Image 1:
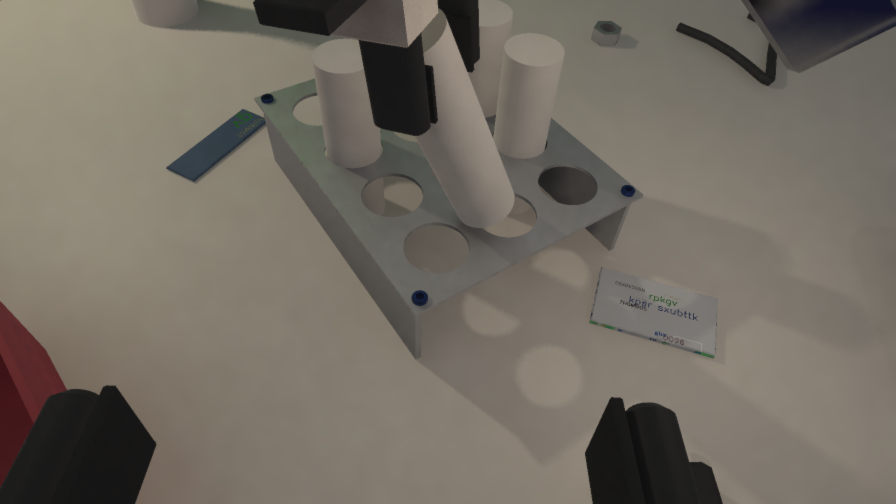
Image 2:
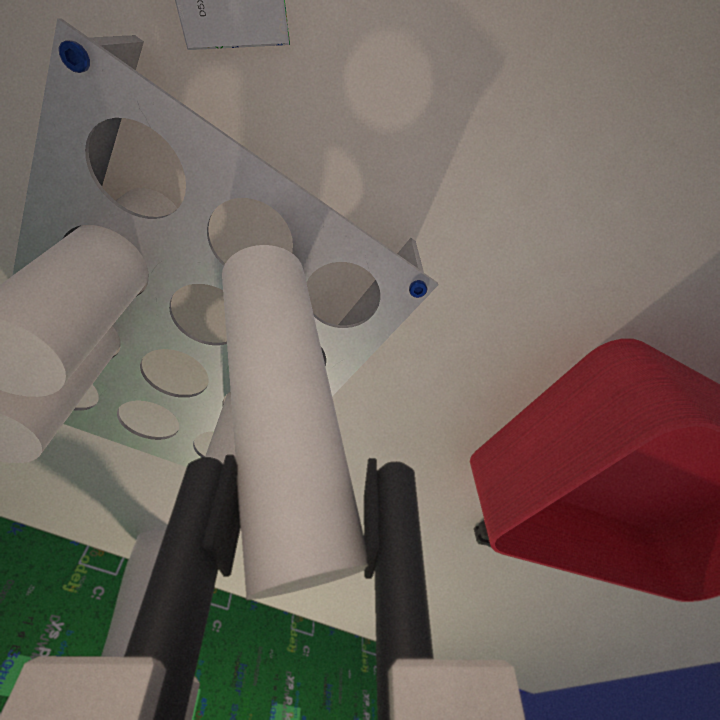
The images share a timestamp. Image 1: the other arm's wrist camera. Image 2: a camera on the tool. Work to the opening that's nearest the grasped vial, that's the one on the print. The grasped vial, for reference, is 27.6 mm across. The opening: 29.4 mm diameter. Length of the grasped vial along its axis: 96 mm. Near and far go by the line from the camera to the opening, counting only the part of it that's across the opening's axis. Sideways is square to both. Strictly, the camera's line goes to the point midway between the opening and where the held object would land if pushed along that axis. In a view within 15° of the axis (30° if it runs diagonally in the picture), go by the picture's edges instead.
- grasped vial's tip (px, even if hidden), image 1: (485, 203)
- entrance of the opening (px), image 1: (505, 213)
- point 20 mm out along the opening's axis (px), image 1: (510, 182)
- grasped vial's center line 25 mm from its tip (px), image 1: (469, 169)
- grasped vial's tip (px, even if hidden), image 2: (263, 274)
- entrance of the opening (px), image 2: (250, 241)
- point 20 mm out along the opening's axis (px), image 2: (237, 268)
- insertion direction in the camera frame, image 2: [0.00, -0.65, 0.76]
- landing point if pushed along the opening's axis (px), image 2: (267, 265)
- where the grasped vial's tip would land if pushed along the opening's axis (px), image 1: (484, 214)
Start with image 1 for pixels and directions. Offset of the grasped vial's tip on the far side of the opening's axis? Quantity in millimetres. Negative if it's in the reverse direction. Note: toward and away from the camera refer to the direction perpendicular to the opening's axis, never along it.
-3
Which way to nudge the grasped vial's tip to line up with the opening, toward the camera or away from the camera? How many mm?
3 mm away
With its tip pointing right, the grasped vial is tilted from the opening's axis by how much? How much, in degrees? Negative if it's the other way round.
19
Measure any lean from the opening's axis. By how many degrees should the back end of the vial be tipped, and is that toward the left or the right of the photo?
19°, toward the right.
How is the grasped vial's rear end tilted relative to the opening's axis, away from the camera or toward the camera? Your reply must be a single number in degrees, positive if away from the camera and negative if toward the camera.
-10
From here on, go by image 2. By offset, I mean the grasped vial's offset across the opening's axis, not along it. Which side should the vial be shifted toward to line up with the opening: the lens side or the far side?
the lens side
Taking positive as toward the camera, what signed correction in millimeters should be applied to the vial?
+6 mm
